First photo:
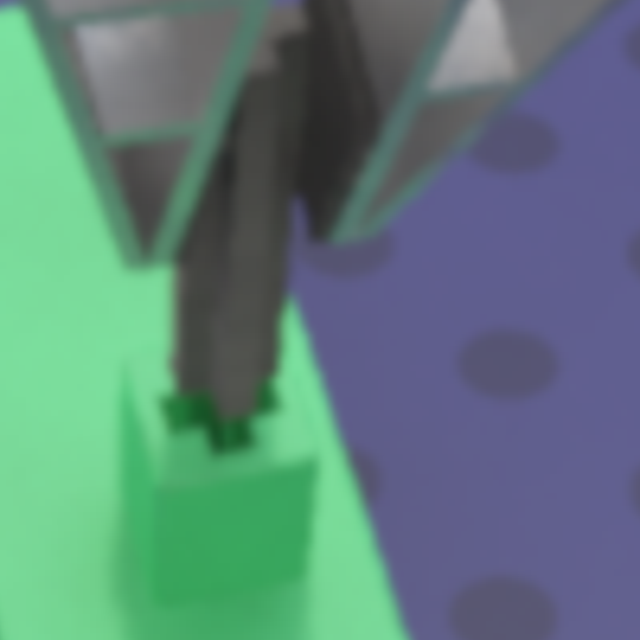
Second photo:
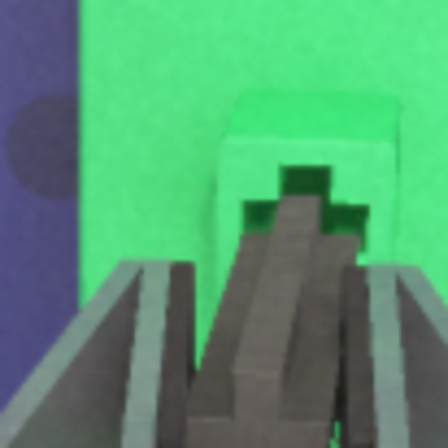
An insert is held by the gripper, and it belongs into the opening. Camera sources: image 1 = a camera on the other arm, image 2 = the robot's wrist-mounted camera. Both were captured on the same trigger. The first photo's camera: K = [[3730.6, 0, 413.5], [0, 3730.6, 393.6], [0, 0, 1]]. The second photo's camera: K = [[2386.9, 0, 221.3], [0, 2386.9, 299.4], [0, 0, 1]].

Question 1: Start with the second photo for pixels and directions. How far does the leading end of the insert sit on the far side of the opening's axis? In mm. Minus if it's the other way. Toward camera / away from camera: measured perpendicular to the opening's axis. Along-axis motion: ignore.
+0.5
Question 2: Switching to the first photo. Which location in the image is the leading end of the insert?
(224, 373)
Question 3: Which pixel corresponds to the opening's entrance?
(220, 403)
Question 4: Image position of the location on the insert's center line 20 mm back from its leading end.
(233, 217)
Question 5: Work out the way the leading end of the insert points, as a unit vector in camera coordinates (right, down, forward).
[-0.08, 0.57, 0.82]
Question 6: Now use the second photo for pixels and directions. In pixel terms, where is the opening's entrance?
(304, 227)
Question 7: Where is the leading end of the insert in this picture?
(299, 251)
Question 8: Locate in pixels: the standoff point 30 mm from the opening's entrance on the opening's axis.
(275, 347)
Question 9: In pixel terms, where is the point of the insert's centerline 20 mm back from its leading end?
(281, 331)
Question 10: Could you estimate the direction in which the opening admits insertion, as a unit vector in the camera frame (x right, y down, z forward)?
[0.09, -0.28, 0.96]
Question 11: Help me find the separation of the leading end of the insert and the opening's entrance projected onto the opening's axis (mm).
4.9
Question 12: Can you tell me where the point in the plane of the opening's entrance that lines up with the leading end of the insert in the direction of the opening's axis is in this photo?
(304, 234)
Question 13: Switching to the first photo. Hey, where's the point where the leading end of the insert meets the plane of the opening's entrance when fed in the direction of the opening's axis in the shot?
(222, 409)
